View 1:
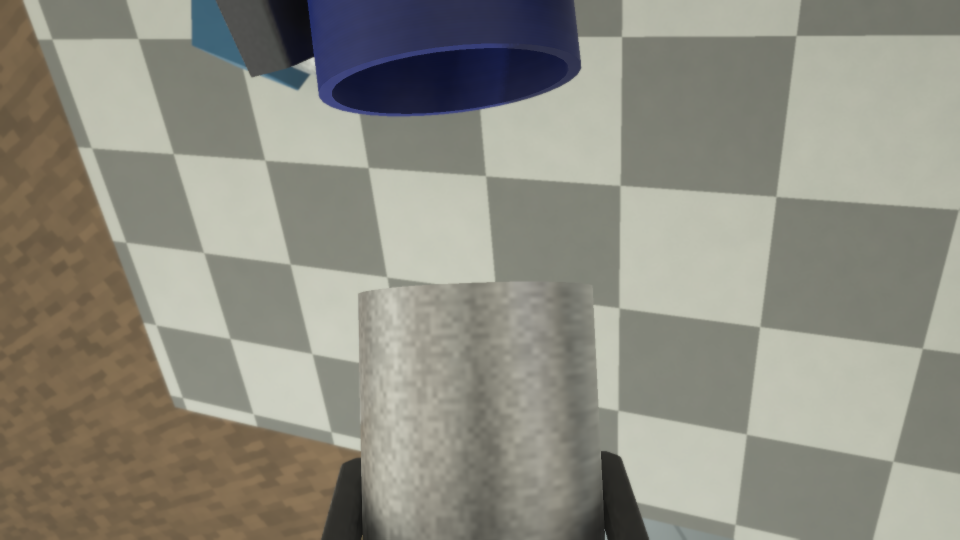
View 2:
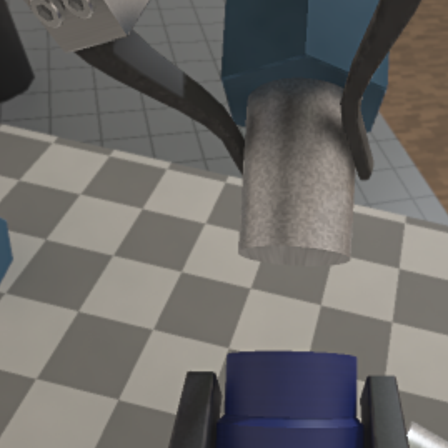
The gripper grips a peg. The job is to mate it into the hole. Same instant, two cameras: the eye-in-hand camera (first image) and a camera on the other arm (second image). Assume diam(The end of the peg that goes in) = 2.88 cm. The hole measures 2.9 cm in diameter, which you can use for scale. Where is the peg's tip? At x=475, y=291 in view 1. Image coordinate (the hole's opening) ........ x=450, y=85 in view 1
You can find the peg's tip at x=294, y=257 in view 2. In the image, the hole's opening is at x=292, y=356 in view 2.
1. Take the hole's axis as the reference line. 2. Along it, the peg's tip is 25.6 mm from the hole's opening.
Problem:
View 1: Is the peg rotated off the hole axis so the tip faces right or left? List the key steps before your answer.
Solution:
Tip at x=475, y=291
20 mm back along its center line: x=481, y=456
If it were straight, that would be at x=494, y=451
The difference has a component of 13.3 px left
At about 8.16 px/mm, that's 13.3 / 8.16 = 1.6 mm
Its back end leans asin(1.6 / 20) = 5° that way, so its tip points right
So: right
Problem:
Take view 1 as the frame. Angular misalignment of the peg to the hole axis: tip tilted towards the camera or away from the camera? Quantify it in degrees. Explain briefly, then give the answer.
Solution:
Tip at x=475, y=291
20 mm back along its center line: x=481, y=456
If it were straight, that would be at x=494, y=451
The difference has a component of 4.3 px towards the camera
At about 2.14 px/mm, that's 4.3 / 2.14 = 2.0 mm
Its back end leans asin(2.0 / 20) = 6° that way, so its tip points away from the camera
So: away, 6°
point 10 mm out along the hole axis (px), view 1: x=460, y=166
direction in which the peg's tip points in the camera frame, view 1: [-0.03, -1.00, 0.09]
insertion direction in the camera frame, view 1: [-0.12, -0.99, -0.01]
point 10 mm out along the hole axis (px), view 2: x=293, y=316
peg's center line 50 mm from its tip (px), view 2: x=305, y=65
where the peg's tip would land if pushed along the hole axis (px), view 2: x=291, y=356
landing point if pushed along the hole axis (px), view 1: x=451, y=85
